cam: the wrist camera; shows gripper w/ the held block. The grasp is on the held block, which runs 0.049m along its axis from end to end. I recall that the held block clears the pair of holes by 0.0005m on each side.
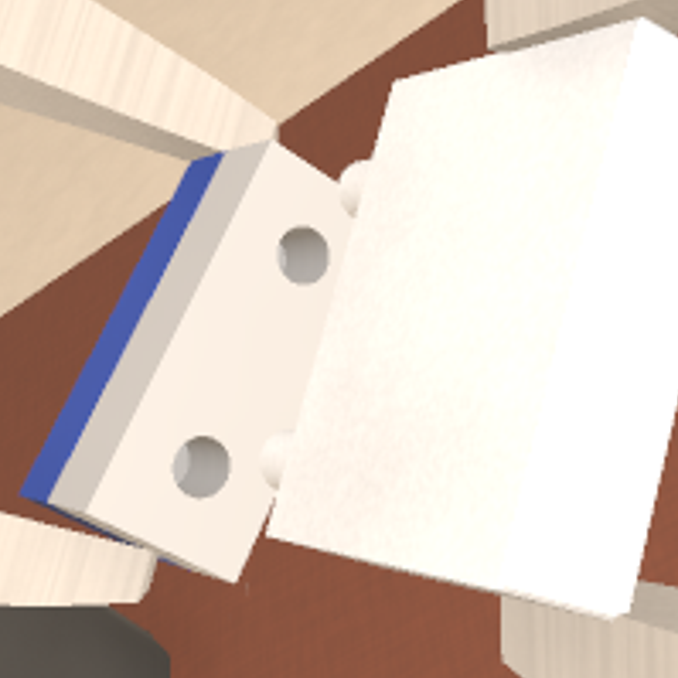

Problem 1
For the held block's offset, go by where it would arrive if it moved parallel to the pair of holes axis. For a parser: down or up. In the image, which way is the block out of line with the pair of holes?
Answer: up

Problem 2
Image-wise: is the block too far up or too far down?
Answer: Too far up

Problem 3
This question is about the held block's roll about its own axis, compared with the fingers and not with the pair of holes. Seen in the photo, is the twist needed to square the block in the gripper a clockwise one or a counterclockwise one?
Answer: It's a counterclockwise twist.

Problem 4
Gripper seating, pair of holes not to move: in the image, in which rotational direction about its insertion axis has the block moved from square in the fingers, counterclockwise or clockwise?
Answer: Clockwise

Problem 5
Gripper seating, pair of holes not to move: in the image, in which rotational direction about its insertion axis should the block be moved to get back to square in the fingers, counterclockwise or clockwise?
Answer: Counterclockwise

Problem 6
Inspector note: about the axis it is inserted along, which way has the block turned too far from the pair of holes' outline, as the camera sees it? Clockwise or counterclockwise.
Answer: counterclockwise

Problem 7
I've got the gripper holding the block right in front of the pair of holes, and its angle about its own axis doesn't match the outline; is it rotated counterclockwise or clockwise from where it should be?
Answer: It's rotated 10° counterclockwise from where it should be.

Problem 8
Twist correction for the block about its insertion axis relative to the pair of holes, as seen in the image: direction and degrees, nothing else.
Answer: clockwise 10°

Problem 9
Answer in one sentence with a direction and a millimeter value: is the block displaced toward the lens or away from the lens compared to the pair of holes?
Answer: It is displaced 7 mm toward the lens.

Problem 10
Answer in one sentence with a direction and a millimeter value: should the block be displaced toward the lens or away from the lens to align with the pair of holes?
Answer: It should be displaced 7 mm away from the lens.

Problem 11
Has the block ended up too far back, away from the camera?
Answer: No
